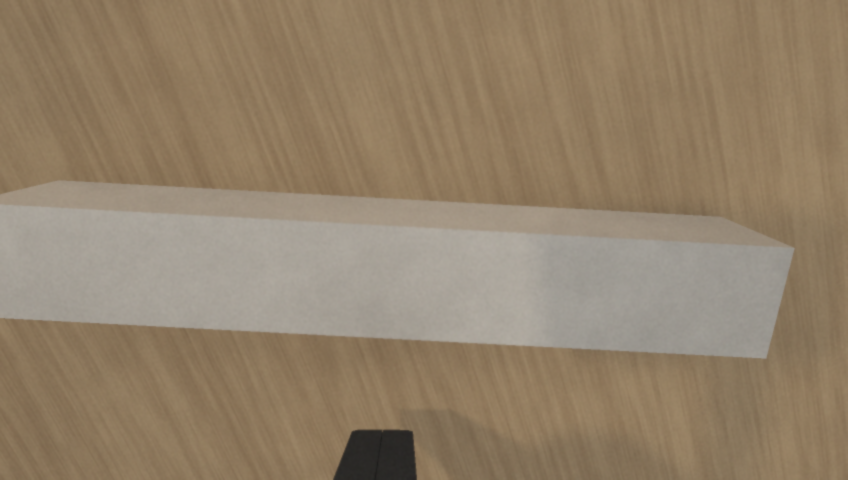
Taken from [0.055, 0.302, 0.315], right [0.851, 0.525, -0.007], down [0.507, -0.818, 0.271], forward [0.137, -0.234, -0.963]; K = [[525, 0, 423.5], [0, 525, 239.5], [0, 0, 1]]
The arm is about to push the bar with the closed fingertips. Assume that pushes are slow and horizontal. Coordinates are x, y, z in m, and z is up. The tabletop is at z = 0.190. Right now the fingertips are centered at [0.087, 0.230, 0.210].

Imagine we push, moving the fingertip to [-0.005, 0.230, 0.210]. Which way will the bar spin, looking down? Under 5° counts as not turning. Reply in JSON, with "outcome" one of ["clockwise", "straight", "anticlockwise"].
{"outcome": "clockwise"}

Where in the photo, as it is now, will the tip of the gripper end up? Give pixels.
[4, 238]

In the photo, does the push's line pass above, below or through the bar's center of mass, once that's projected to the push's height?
Below it
